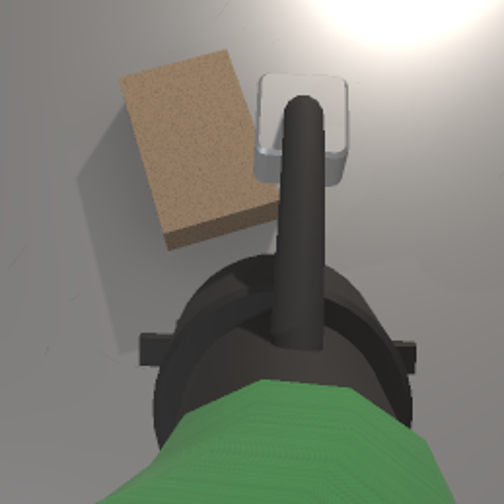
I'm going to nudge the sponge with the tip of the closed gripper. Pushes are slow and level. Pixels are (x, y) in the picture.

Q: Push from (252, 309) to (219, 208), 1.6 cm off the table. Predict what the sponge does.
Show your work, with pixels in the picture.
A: In the picture, it goes mostly up.
The center of mass is at (198, 147).
The push's line passes through the center of mass.
Pushing up, through the center of mass, slides it with almost no turn.
Answer: It slides along with almost no turn.
